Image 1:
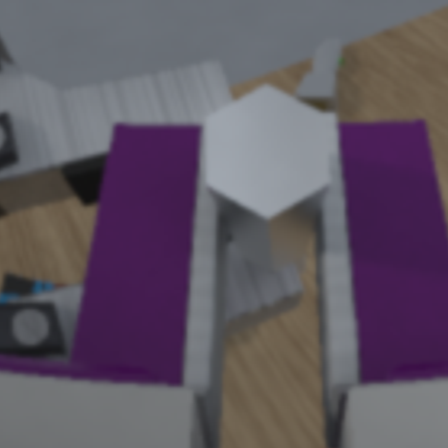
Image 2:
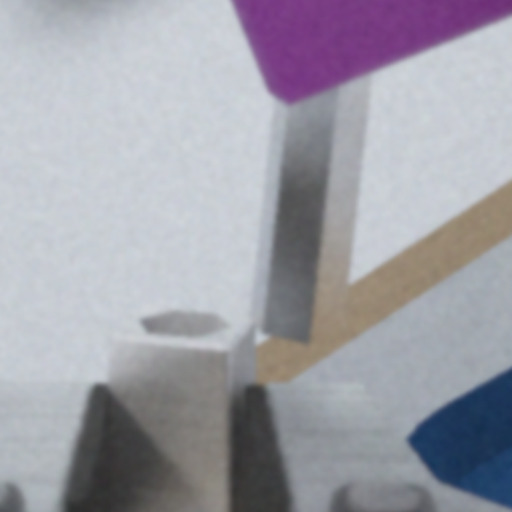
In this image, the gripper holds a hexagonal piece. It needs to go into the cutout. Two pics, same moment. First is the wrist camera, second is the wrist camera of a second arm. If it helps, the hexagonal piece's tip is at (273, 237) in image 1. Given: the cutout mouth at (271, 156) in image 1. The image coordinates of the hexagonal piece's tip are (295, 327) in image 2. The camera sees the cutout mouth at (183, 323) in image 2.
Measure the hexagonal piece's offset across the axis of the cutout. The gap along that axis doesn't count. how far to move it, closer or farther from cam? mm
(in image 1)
farther, 10.8 mm
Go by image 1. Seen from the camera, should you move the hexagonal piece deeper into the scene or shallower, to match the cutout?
Deeper
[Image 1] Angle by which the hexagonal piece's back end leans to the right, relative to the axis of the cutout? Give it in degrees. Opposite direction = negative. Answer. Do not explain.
0
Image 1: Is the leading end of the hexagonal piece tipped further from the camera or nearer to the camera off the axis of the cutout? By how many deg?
Further, 7°
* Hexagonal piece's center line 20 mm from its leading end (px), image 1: (271, 214)
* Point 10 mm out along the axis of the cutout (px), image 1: (270, 127)
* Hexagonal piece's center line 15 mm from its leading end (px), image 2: (313, 165)
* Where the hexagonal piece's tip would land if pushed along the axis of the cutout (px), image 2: (295, 334)
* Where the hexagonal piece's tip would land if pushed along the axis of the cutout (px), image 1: (273, 238)
